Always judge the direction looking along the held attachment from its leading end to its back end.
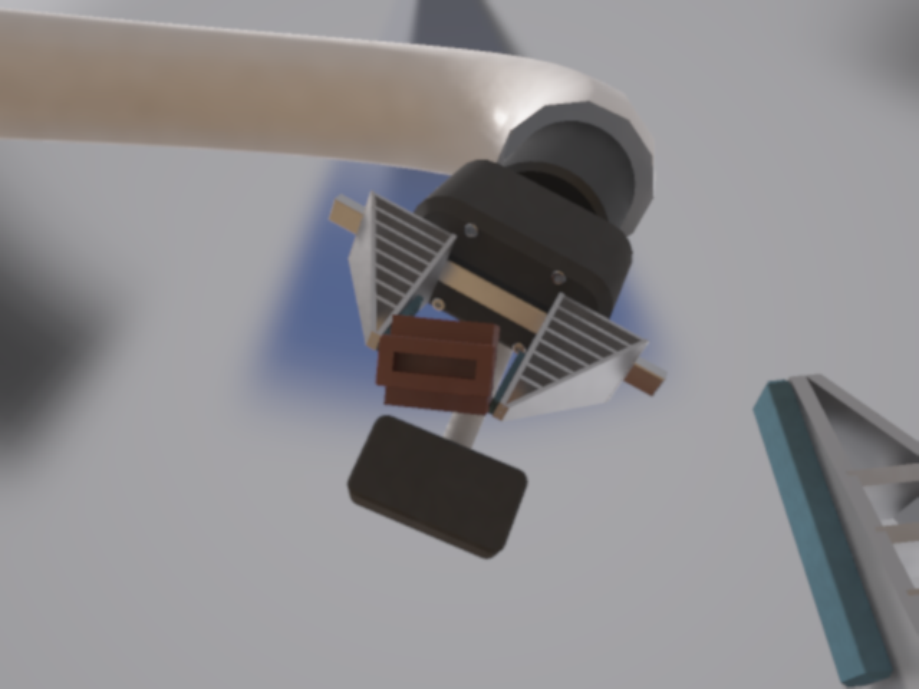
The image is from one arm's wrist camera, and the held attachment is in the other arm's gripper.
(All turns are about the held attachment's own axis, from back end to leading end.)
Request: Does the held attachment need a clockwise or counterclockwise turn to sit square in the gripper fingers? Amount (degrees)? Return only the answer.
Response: clockwise, 23°
